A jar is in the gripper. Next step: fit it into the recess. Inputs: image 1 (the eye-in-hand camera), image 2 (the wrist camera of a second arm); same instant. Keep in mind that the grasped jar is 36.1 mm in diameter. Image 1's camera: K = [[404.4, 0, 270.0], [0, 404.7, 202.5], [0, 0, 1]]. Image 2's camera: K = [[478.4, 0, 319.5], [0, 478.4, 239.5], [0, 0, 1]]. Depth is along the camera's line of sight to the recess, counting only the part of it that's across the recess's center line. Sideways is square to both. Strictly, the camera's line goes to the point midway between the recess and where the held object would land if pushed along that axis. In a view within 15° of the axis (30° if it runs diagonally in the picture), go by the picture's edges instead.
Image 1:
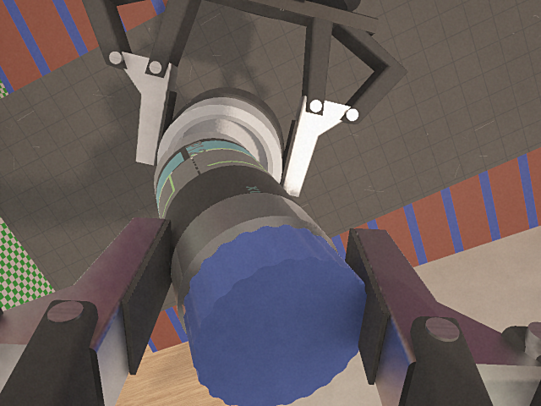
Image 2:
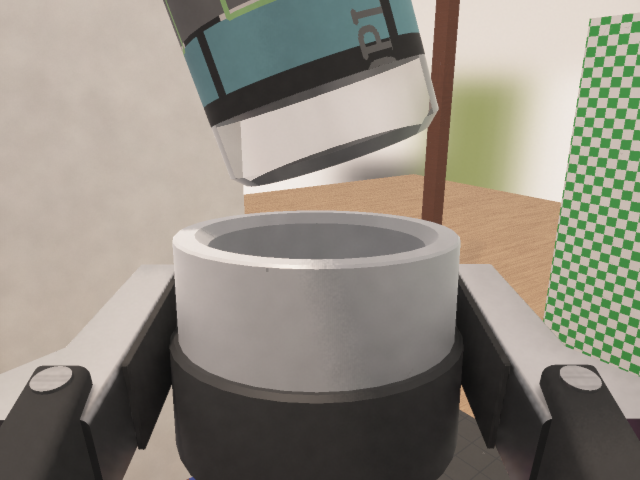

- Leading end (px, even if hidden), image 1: [206, 180]
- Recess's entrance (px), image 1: [219, 168]
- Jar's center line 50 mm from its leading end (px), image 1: [242, 250]
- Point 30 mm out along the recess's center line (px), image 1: [208, 198]
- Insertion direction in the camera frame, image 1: [0.00, -0.40, 0.92]
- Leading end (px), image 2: [335, 154]
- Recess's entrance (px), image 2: [316, 230]
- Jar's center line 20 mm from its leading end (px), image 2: [297, 33]
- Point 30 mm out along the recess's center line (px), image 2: [316, 47]
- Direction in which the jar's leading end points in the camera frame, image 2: [0.31, 0.92, 0.25]
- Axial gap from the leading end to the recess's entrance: 13.0 mm
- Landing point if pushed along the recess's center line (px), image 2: [335, 229]
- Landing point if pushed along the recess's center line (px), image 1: [211, 168]
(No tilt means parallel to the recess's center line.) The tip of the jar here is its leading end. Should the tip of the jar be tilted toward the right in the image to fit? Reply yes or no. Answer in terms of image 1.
yes
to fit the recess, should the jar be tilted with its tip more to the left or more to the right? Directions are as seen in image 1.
right
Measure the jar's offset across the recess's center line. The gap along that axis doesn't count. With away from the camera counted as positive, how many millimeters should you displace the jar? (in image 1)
-1.4 mm
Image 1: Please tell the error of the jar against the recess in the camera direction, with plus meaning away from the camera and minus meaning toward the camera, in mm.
+1.4 mm
